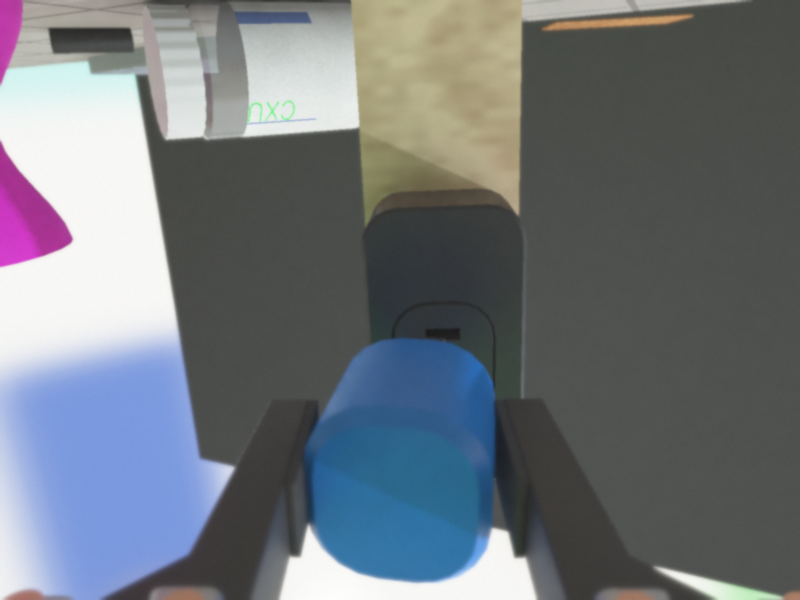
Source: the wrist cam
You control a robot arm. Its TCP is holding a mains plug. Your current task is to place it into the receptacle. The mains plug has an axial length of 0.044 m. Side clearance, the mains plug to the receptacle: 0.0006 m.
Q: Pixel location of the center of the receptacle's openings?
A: x=443, y=361
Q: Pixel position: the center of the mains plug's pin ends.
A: x=428, y=369
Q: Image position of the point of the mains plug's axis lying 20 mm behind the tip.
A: x=416, y=418
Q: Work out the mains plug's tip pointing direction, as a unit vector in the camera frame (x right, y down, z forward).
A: [0.17, -0.31, 0.94]
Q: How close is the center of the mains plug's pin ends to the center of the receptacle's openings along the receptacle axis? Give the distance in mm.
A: 7.2 mm
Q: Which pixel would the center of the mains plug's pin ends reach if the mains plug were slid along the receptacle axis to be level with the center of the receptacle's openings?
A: x=428, y=354
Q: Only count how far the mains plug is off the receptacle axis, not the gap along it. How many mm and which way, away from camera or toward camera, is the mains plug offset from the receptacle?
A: 1.7 mm toward the camera.
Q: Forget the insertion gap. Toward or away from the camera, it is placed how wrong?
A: Too much toward the camera
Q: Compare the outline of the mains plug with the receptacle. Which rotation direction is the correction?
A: Counterclockwise
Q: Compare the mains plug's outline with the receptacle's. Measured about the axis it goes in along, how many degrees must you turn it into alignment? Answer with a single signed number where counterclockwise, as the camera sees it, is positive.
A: +2 degrees
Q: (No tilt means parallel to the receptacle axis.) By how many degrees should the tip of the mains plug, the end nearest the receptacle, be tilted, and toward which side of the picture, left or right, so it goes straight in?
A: 6° to the left
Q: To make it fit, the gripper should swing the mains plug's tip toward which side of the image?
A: Left
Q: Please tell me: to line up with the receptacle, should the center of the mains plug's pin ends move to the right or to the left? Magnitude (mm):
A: 3.1 mm right
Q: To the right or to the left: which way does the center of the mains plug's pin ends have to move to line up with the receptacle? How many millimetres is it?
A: 3.1 mm right
